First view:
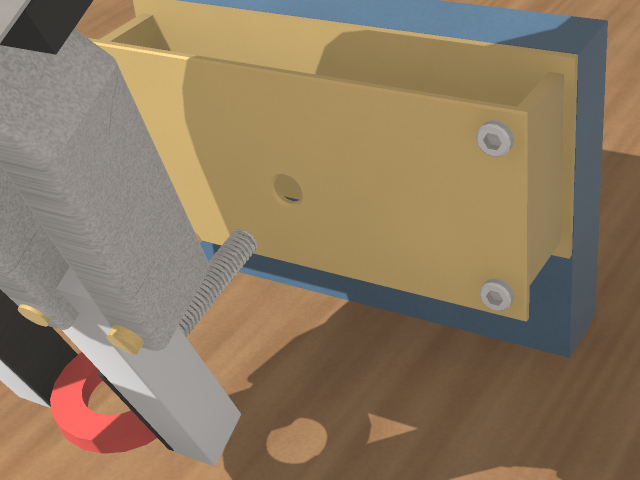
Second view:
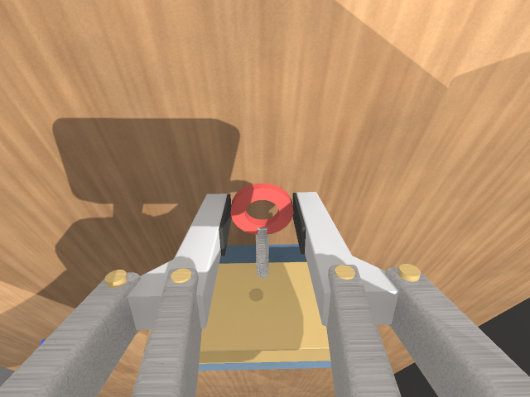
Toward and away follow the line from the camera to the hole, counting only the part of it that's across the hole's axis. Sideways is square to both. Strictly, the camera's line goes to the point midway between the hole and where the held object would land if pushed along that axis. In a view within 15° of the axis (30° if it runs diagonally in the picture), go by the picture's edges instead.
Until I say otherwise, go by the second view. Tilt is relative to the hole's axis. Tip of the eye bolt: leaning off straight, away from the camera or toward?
Toward

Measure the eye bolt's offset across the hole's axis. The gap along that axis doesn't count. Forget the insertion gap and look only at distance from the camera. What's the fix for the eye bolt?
Move it toward the camera.

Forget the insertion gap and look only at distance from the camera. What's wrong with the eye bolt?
Too far from the camera.

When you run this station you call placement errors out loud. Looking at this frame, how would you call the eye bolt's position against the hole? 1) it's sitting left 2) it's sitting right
2
